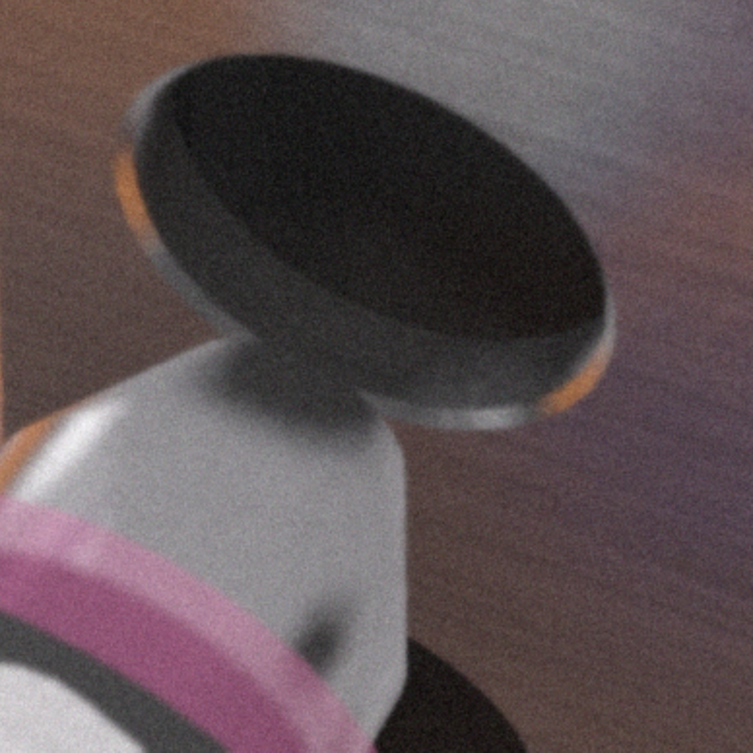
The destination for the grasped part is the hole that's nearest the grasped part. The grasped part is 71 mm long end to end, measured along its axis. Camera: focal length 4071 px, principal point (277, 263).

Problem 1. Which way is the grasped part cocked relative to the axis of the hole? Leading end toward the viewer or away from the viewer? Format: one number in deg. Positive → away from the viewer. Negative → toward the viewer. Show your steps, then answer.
If it were straight, the grasped part would be seen about 57° from end-on
It's seen about 58° from end-on
Its rear end leans 58 - 57 = 1° away from the viewer, so its leading end points toward the viewer
Final answer: -1
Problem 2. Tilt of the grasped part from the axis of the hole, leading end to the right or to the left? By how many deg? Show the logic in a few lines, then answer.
Leading end at (292, 426)
20 mm back along its center line: (156, 641)
If it were straight, that would be at (174, 648)
The difference has a component of 19.5 px to the left
At about 14.92 px/mm, that's 19.5 / 14.92 = 1.3 mm
Its rear end leans asin(1.3 / 20) = 4° that way, so its leading end points to the right
Final answer: Right, 4°
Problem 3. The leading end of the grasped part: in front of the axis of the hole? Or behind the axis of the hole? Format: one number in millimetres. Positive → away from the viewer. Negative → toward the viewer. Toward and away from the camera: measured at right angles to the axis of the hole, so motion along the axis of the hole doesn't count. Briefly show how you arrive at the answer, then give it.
Leading end at (292, 426), hole at (360, 248)
Gap along the axis ≈ 12.1 mm
Pushed straight in, it lands at (359, 299)
Its miss has a component of 46.0 px away from the viewer
Scale that way ≈ 8.09 px/mm
Offset = 46.0 / 8.09 = 5.7 mm
Final answer: 5.7
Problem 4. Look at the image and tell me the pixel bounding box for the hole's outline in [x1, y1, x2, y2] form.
[129, 63, 601, 419]
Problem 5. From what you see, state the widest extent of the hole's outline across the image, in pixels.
512 px
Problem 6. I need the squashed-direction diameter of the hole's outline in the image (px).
296 px
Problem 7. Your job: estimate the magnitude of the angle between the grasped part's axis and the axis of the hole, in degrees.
4°
